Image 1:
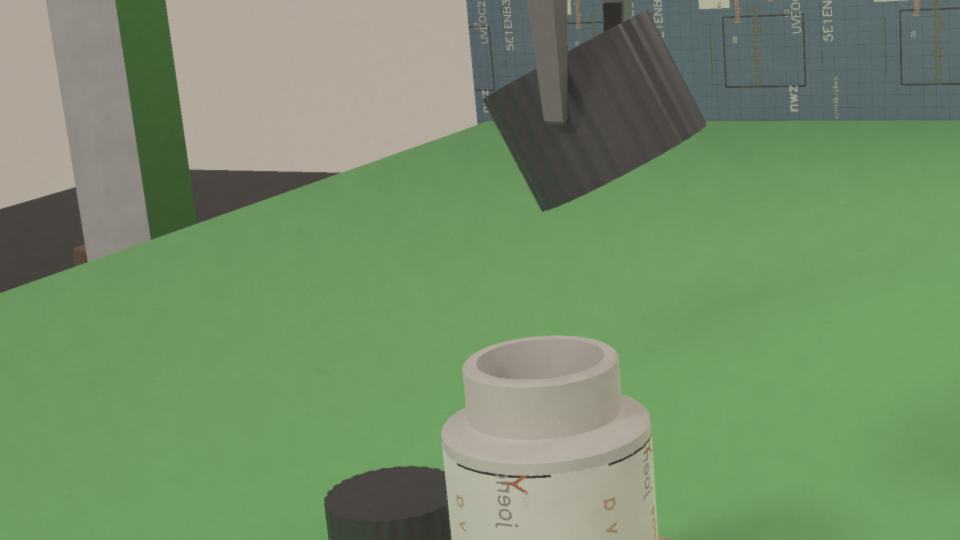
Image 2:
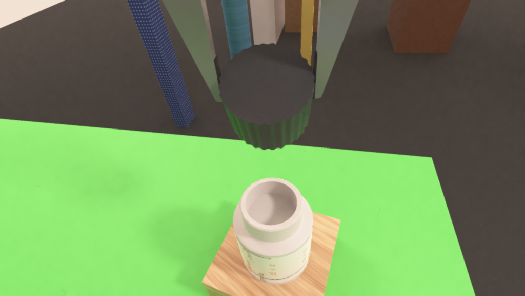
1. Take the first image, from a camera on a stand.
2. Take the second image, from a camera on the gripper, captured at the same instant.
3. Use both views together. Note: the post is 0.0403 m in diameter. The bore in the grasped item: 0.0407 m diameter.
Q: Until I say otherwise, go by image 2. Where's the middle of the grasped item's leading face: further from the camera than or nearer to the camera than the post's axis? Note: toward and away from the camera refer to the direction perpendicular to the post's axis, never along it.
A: further

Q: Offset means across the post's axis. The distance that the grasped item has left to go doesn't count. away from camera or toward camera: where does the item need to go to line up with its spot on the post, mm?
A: toward camera, 25.7 mm

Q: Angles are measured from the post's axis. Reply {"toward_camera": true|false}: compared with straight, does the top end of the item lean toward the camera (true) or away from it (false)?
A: {"toward_camera": true}

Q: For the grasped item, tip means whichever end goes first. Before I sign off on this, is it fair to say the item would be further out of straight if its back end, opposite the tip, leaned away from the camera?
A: No

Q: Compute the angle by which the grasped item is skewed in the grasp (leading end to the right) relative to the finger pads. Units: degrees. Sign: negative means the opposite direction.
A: -1

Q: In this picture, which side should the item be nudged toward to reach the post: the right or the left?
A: It should be nudged toward the left.

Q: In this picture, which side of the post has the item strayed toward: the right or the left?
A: It has strayed toward the right.
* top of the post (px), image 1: (539, 358)
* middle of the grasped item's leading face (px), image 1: (623, 168)
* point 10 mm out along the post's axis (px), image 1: (536, 321)
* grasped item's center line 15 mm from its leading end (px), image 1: (594, 112)
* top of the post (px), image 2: (271, 201)
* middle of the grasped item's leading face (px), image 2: (269, 113)
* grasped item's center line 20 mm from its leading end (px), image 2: (267, 94)
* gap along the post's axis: 49.7 mm
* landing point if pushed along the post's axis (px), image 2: (273, 170)
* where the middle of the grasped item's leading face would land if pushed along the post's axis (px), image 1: (636, 363)
